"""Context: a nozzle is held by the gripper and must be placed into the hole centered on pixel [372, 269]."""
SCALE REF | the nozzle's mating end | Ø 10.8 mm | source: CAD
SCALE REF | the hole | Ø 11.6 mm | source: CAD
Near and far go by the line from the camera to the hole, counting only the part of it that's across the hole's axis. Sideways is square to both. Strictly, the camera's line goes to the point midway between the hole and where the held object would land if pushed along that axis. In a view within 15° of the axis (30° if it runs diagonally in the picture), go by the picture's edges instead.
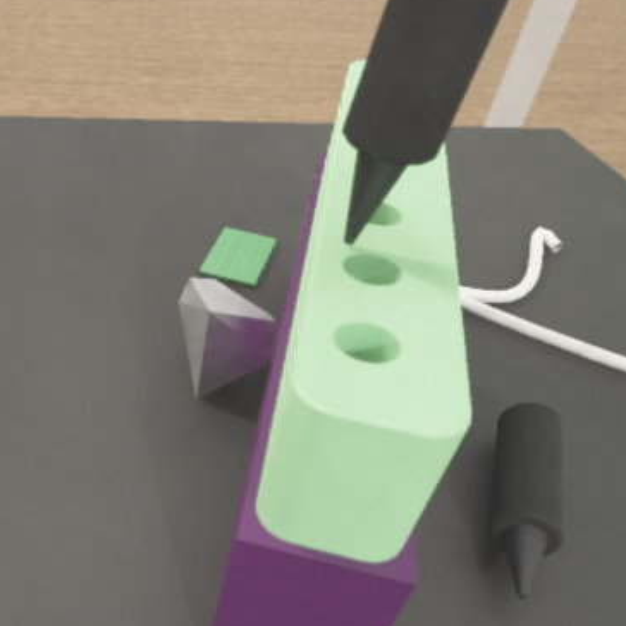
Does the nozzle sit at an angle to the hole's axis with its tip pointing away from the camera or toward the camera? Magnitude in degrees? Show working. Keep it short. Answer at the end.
Tip at (348, 242)
30 mm back along its center line: (410, 89)
If it were straight, that would be at (395, 87)
The difference has a component of 2.2 px away from the camera
At about 1.89 px/mm, that's 2.2 / 1.89 = 1.2 mm
Its tail end leans asin(1.2 / 30) = 2° that way, so its tip points toward the camera
So: toward, 2 degrees

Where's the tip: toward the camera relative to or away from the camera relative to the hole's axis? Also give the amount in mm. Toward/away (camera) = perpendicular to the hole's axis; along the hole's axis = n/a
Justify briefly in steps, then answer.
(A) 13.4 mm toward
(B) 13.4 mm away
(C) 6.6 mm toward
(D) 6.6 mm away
Tip at (348, 242), hole at (372, 269)
Gap along the axis ≈ 1.0 mm
Pushed straight in, it lands at (347, 246)
Its miss has a component of 16.4 px away from the camera
Scale that way ≈ 2.47 px/mm
Offset = 16.4 / 2.47 = 6.6 mm
So: D
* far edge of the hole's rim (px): (376, 255)
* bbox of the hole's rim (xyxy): [342, 253, 401, 285]
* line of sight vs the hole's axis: 61 degrees
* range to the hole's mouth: 14.8 cm
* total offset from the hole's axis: 9.0 mm
